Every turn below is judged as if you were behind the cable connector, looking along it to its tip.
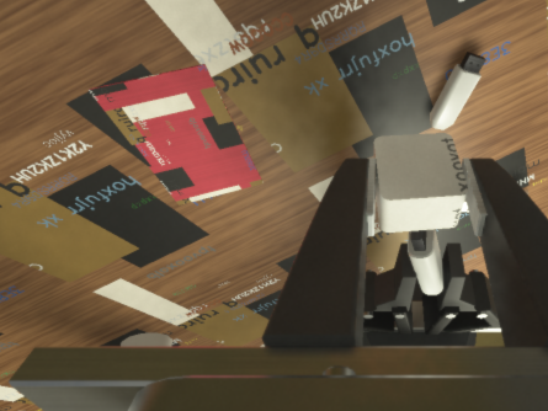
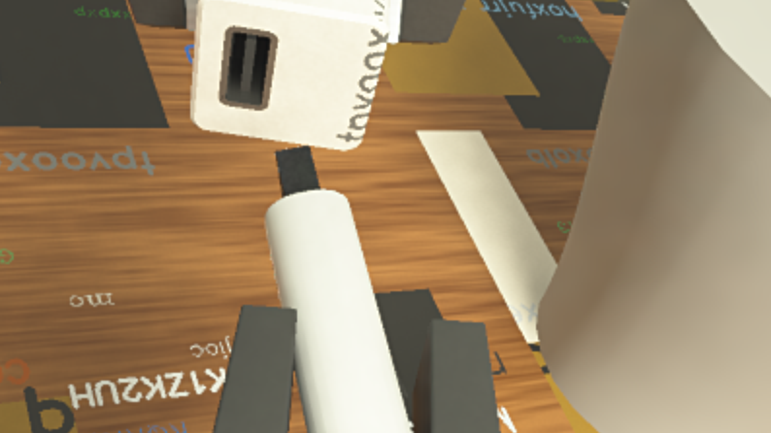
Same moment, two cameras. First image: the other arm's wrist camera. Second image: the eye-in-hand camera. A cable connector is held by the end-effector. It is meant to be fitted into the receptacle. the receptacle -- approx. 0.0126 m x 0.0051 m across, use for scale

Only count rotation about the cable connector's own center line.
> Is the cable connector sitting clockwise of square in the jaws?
No
